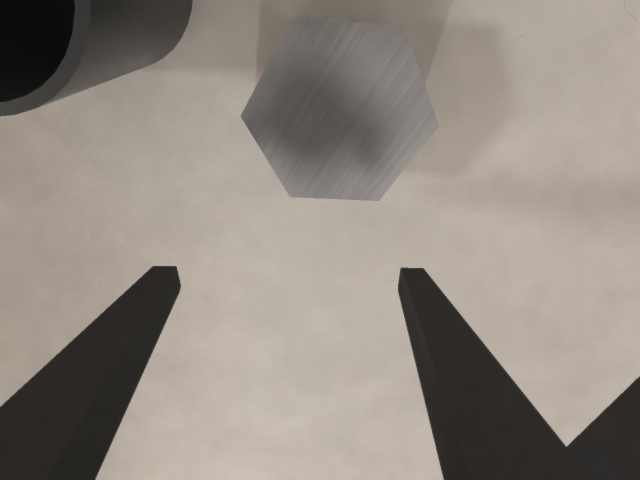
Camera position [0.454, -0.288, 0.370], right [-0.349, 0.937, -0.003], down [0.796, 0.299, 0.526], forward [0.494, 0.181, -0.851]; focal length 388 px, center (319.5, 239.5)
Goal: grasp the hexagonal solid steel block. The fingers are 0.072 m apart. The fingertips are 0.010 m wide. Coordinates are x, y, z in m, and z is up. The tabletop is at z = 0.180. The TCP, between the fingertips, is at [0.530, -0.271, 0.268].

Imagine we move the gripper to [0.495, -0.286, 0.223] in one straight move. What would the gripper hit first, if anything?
Nothing

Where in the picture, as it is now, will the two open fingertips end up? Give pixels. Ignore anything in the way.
[190, 122] and [382, 123]
